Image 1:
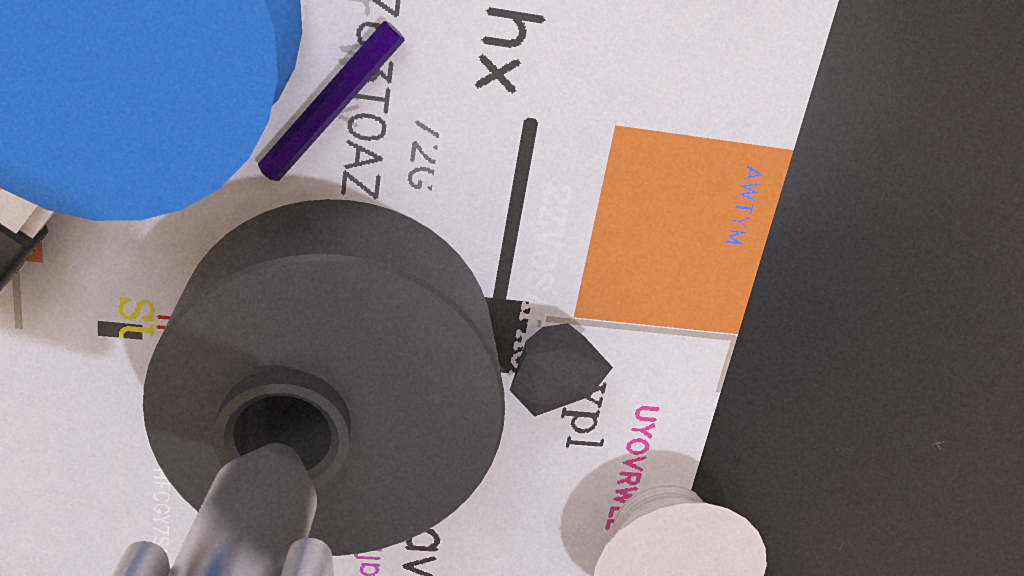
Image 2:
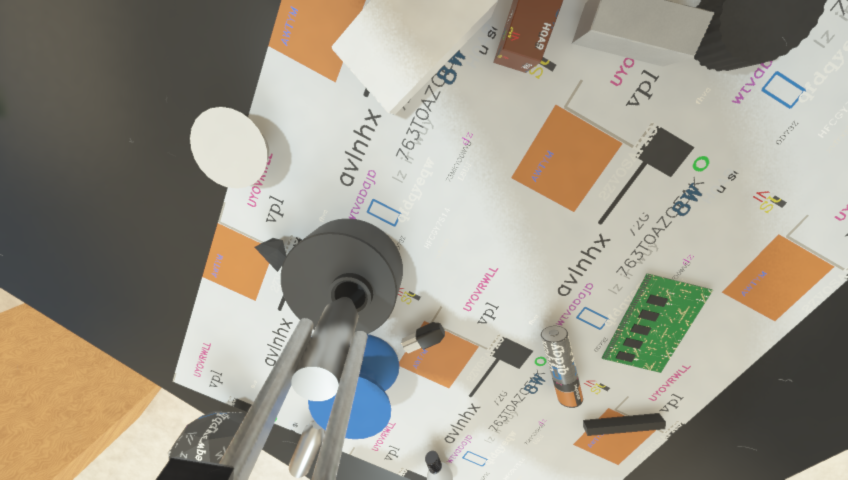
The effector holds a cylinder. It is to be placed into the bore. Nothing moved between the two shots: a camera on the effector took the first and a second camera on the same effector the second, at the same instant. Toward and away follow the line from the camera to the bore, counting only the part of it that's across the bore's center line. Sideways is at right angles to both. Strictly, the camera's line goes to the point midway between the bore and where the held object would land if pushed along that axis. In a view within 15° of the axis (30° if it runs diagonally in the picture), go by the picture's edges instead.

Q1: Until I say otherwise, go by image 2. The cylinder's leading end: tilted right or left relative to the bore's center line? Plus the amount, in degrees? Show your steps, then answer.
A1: Leading end at (345, 303)
50 mm back along its center line: (324, 359)
If it were straight, that would be at (316, 354)
The difference has a component of 9.5 px right
At about 1.96 px/mm, that's 9.5 / 1.96 = 4.8 mm
Its rear end leans asin(4.8 / 50) = 6° that way, so its leading end points left
Answer: 6 degrees left
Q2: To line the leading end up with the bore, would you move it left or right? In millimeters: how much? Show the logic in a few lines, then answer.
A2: Leading end at (345, 303), bore at (349, 297)
Gap along the axis ≈ 8.4 mm
Pushed straight in, it lands at (349, 297)
Its miss has a component of 0.2 px left
Scale that way ≈ 1.46 px/mm
Offset = 0.2 / 1.46 = 0.1 mm
Answer: 0.1 mm right
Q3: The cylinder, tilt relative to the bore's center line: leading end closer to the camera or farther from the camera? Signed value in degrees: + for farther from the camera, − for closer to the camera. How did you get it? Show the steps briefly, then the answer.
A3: If it were straight, the cylinder would be seen about 35° from end-on
It's seen about 37° from end-on
Its rear end leans 37 - 35 = 2° farther from the camera, so its leading end points closer to the camera
Answer: -2
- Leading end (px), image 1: (278, 462)
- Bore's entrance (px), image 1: (281, 441)
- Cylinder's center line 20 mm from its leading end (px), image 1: (256, 519)
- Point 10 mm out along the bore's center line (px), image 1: (276, 467)
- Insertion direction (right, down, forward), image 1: [-0.11, -0.43, 0.90]
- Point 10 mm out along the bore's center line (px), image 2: (344, 304)
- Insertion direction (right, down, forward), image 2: [0.06, -0.33, 0.94]
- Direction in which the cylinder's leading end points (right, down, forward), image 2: [-0.02, -0.39, 0.92]
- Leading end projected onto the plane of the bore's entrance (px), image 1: (282, 441)
